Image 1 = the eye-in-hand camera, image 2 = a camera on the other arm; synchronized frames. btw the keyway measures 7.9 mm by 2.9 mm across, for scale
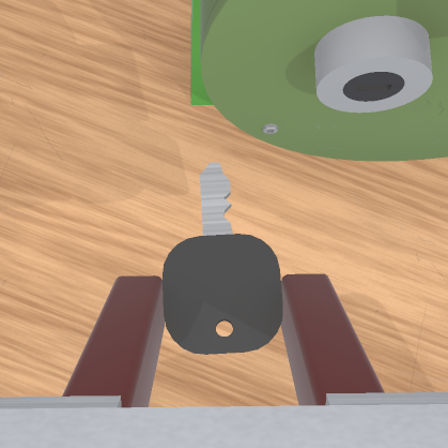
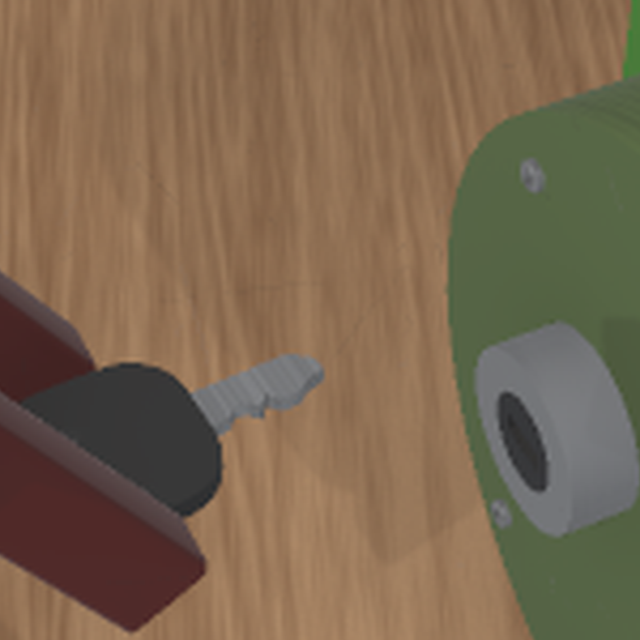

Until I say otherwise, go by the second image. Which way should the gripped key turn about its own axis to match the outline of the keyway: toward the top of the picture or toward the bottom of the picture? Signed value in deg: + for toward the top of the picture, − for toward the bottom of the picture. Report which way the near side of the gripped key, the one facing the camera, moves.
-3

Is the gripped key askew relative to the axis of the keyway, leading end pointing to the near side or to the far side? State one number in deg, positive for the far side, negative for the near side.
2

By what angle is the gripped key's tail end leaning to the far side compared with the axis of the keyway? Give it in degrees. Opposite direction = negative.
-2

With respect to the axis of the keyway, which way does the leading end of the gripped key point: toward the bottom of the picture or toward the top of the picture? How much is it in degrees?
2° up

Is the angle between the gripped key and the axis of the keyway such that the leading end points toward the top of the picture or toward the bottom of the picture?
up

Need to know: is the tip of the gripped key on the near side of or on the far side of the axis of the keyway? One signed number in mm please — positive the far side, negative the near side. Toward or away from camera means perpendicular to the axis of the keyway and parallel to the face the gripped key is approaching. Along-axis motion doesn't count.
34.5

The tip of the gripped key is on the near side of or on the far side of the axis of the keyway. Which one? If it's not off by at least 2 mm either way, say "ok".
far side

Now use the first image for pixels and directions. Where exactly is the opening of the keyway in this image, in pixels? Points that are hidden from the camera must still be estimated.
(373, 87)

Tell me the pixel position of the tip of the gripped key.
(214, 164)

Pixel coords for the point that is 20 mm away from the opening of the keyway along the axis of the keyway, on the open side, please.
(379, 171)

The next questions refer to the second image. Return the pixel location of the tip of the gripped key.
(319, 369)

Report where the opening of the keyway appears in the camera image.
(522, 441)

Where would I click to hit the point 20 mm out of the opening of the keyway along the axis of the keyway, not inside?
(380, 496)

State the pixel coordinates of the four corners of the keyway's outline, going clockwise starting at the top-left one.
(508, 412), (538, 457), (536, 471), (507, 426)

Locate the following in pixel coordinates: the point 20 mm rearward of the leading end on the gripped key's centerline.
(189, 422)

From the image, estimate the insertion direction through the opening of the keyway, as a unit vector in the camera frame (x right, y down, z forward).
[0.90, -0.32, 0.28]

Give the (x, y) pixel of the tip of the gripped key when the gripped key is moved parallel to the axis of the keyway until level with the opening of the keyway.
(396, 341)

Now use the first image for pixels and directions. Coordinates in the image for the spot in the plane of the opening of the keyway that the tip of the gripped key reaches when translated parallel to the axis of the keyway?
(214, 119)

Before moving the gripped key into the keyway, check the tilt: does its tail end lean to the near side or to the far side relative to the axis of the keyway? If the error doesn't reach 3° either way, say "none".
none

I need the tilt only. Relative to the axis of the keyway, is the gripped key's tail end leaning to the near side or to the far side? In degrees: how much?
0°
